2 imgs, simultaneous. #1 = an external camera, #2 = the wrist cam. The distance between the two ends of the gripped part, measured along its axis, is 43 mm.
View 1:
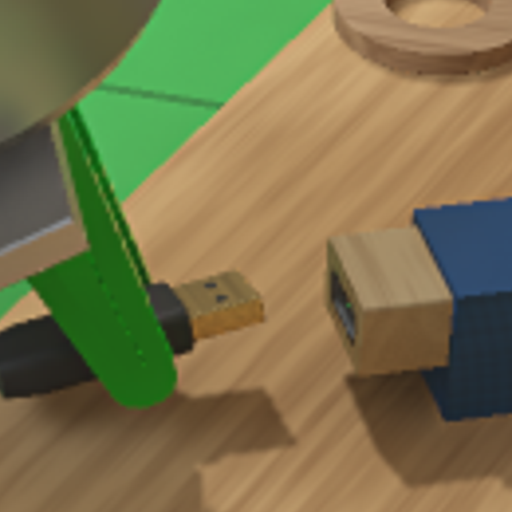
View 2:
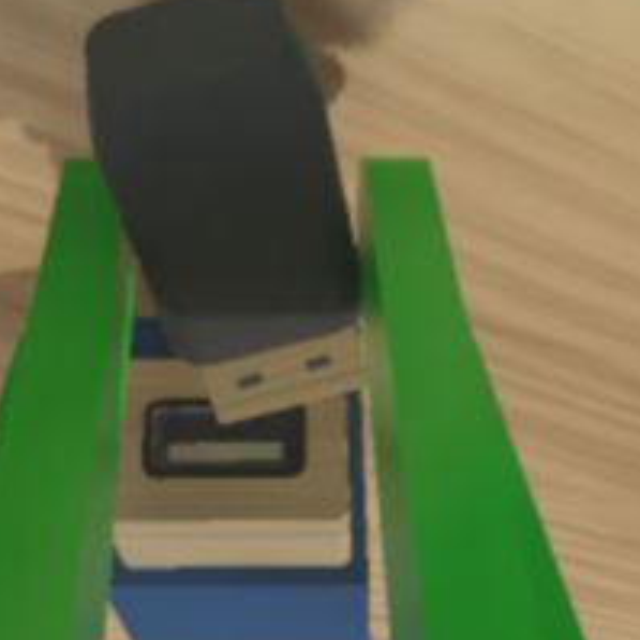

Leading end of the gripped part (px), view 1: [251, 294]
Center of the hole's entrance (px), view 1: [343, 306]
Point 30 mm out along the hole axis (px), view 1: [155, 329]
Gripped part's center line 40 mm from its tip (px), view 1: [10, 364]
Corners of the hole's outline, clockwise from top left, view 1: [333, 270], [355, 316], [353, 342], [332, 296]
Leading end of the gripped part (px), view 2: [289, 379]
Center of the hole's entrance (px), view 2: [224, 437]
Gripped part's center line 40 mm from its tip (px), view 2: [194, 68]
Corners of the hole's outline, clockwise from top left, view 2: [153, 408], [297, 406], [297, 467], [150, 469]
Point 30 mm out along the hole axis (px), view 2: [192, 297]
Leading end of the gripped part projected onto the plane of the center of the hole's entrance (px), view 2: [295, 434]
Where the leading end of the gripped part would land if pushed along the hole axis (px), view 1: [333, 284]
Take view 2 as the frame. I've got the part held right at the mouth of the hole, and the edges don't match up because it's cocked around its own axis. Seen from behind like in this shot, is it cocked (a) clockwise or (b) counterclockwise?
b
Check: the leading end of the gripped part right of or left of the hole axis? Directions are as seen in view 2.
Right
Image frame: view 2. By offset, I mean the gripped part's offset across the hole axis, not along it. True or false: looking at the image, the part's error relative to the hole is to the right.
True
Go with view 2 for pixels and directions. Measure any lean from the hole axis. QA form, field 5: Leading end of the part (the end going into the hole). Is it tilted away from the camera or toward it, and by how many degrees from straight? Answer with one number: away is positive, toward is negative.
-8°
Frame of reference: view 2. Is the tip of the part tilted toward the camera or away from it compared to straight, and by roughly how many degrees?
Toward the camera, 8°
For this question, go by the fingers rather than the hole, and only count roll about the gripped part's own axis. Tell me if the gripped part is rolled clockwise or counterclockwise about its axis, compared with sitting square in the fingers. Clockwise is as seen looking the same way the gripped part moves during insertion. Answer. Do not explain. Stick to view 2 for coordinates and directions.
Counterclockwise
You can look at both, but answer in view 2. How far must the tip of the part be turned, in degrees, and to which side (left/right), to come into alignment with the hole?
4 degrees, left
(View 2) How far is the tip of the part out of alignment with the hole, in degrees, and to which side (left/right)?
4 degrees, right
